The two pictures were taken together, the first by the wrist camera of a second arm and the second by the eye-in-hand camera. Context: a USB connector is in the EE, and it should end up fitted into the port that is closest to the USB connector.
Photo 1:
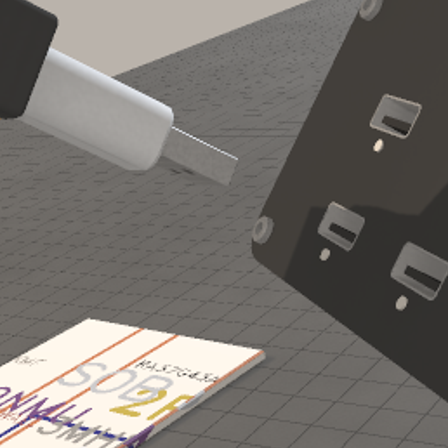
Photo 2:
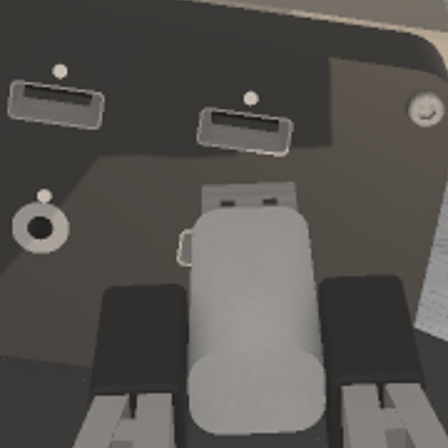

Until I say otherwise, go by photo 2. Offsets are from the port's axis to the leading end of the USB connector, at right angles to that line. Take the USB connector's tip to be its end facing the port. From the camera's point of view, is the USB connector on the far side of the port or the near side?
The near side

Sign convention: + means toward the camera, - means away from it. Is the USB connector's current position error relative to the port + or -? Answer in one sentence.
The error is +.

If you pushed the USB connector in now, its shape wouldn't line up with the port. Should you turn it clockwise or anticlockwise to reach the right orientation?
Turn it clockwise.

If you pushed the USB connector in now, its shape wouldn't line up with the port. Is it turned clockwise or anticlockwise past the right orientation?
It's turned anticlockwise past it.

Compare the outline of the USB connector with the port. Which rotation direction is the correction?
Clockwise
